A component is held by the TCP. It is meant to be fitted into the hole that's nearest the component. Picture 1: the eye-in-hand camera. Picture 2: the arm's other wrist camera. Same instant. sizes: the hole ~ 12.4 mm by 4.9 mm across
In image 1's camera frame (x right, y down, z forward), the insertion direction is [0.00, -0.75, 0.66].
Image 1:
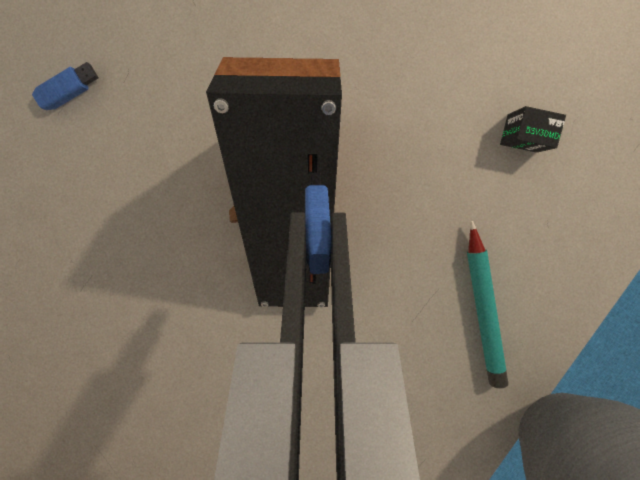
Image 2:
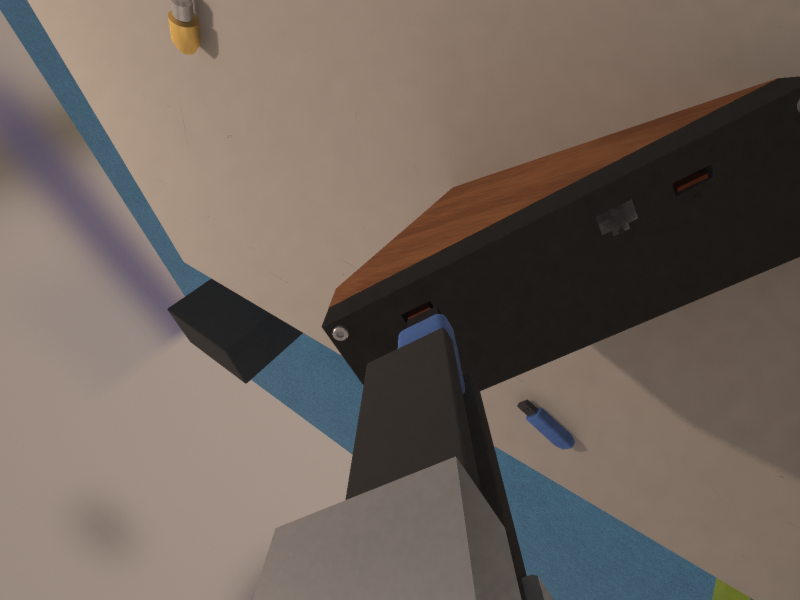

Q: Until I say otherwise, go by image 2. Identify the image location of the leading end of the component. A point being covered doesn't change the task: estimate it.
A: [424, 318]
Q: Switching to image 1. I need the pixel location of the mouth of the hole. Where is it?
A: [312, 164]
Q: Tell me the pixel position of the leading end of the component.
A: [315, 182]
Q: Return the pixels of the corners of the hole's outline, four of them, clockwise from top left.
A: [307, 153], [317, 154], [317, 174], [307, 174]
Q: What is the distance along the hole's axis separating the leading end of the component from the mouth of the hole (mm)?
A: 9.8
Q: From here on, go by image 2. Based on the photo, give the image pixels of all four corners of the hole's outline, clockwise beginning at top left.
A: [400, 315], [430, 300], [436, 311], [406, 325]
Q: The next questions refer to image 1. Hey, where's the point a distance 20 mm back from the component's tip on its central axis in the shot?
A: [317, 211]
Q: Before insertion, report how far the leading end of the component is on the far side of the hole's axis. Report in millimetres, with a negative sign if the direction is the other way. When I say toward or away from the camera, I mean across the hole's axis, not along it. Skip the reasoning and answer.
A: 3.2
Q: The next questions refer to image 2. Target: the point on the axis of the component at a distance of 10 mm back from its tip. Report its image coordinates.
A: [425, 331]
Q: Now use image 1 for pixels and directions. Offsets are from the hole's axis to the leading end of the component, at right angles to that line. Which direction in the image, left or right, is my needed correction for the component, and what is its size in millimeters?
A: Left, 1.8 mm
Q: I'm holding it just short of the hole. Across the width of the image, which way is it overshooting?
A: To the right.
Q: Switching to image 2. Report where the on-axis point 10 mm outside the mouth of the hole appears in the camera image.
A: [419, 325]
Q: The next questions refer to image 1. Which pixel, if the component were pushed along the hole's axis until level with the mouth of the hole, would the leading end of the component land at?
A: [316, 169]
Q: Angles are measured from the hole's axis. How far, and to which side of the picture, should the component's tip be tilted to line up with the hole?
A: 2° to the right
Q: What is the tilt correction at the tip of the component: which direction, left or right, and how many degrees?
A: Right, 2°
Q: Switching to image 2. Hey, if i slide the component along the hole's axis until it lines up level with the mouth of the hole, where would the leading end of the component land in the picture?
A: [423, 305]
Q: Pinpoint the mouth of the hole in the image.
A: [418, 313]
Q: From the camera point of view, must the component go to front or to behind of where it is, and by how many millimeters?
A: To behind, 2.9 mm
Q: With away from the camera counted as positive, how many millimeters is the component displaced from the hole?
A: -2.9 mm
